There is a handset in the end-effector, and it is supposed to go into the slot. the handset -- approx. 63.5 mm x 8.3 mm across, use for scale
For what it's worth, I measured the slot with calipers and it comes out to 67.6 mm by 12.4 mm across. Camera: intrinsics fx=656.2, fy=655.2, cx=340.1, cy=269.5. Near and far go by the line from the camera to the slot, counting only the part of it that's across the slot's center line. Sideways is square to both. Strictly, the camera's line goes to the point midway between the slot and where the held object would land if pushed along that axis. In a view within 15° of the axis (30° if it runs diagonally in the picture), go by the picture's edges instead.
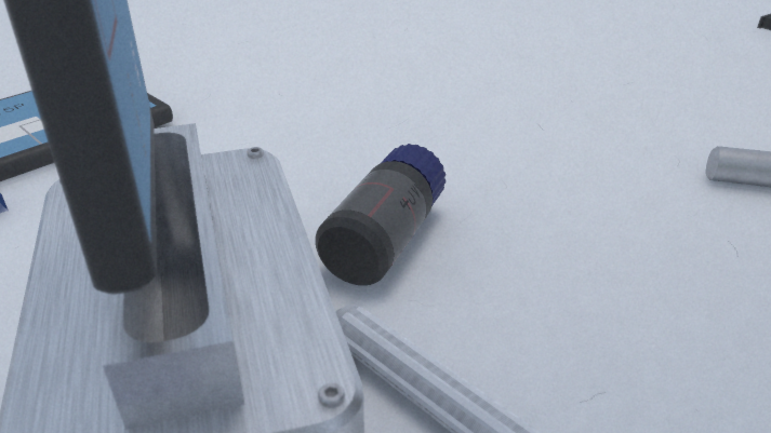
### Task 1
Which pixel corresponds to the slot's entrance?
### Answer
(160, 213)
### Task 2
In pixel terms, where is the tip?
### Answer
(131, 191)
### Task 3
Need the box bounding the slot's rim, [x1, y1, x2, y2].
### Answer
[123, 132, 208, 342]
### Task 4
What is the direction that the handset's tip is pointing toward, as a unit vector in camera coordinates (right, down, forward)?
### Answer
[0.05, 0.83, 0.55]
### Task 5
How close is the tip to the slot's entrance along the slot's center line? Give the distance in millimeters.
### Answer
6.8 mm
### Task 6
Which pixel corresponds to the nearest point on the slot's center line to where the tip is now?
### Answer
(152, 180)
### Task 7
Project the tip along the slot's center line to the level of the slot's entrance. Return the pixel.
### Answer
(140, 225)
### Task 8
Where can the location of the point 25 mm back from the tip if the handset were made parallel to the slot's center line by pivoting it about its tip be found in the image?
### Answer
(92, 43)
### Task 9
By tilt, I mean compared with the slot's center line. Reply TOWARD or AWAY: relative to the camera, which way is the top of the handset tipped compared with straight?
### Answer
AWAY
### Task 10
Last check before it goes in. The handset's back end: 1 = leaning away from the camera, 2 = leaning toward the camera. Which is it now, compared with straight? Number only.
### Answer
1
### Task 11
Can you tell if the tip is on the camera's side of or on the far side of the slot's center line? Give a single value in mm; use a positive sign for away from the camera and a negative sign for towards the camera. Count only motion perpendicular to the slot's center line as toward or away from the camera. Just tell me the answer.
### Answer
-2.3
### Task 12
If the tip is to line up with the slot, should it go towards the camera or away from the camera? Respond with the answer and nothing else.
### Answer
Away
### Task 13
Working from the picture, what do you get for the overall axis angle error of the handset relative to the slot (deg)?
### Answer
4°
